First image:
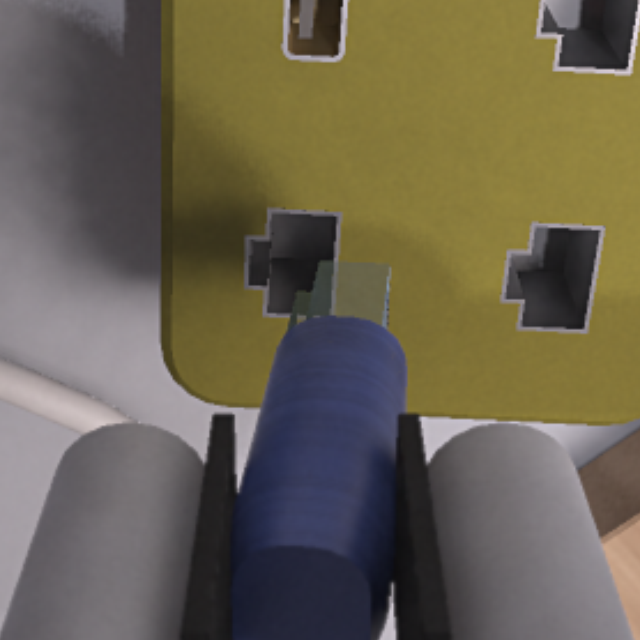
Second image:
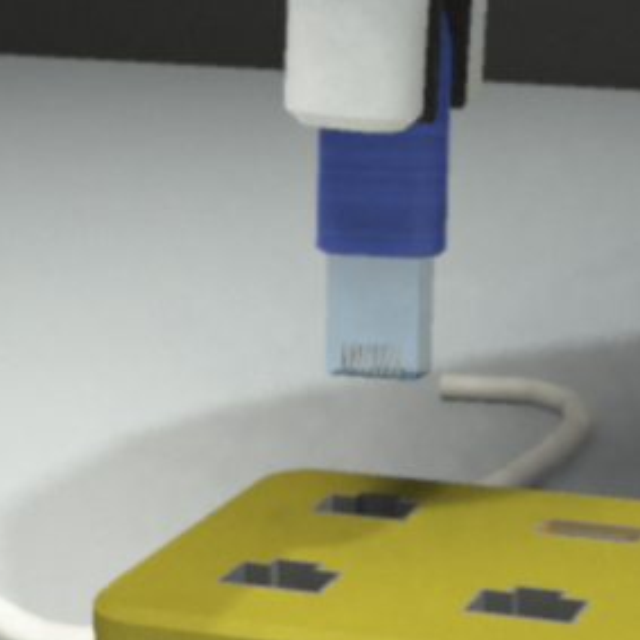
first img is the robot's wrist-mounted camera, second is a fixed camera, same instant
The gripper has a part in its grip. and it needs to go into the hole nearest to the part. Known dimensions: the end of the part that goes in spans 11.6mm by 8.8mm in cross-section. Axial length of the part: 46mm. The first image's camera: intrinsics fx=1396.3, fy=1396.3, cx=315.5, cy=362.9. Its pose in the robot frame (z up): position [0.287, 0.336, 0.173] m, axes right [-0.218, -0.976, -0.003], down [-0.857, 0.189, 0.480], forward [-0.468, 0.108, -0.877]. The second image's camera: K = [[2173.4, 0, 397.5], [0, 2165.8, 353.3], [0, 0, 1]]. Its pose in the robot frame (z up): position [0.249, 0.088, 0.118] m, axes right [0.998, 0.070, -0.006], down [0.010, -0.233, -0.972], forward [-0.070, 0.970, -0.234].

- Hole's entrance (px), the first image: (301, 265)
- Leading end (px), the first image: (354, 316)
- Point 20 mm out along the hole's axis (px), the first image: (298, 351)
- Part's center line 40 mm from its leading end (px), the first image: (310, 568)
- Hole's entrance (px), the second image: (366, 507)
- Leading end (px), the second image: (378, 373)
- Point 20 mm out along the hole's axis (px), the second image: (364, 355)
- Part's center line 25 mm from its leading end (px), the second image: (382, 170)
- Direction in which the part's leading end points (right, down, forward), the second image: [-0.02, 0.99, 0.14]
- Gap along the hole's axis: 19 mm
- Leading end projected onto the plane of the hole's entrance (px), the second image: (379, 521)
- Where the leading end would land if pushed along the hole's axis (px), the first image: (350, 236)
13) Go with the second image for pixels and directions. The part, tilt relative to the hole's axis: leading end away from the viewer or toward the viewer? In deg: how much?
Toward, 5 degrees
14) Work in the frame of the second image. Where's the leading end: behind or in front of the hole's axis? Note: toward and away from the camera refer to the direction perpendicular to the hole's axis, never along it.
In front
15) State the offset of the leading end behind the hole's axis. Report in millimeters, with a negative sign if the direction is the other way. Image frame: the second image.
-6
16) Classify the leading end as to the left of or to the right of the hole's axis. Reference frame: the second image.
Right
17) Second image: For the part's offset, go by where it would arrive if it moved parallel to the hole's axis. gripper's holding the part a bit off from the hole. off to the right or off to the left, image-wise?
to the right
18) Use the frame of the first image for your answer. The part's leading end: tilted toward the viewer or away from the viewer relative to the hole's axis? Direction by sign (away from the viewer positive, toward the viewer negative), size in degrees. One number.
0
